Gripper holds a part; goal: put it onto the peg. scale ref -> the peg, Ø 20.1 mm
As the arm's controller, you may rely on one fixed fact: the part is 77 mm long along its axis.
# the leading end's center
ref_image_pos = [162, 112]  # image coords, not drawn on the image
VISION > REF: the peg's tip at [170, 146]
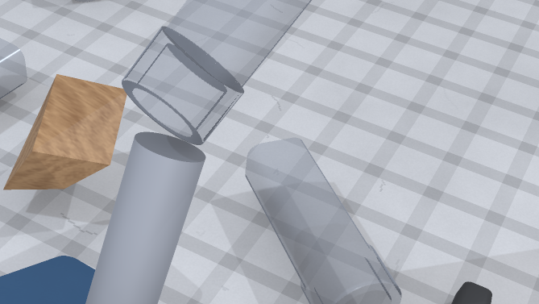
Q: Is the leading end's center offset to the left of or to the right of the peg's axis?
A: Left

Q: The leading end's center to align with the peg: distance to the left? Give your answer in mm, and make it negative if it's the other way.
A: -4.7

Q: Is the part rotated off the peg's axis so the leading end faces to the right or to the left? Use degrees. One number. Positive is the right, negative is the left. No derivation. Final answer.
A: -20

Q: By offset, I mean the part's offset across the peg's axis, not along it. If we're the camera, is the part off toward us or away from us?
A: away from us

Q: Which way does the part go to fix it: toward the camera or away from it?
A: Toward the camera, 4.5 mm.

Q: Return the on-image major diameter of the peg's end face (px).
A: 74 px

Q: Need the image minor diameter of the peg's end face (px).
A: 21 px

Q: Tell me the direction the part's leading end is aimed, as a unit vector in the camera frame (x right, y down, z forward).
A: [-0.61, 0.73, 0.29]

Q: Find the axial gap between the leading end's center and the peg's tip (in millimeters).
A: 7.3 mm

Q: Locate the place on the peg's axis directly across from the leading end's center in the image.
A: [178, 121]

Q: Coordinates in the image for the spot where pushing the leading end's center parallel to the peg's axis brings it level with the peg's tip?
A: [155, 137]

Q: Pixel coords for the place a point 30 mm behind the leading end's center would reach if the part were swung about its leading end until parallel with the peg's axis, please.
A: [195, 4]

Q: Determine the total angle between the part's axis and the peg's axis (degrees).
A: 20 degrees
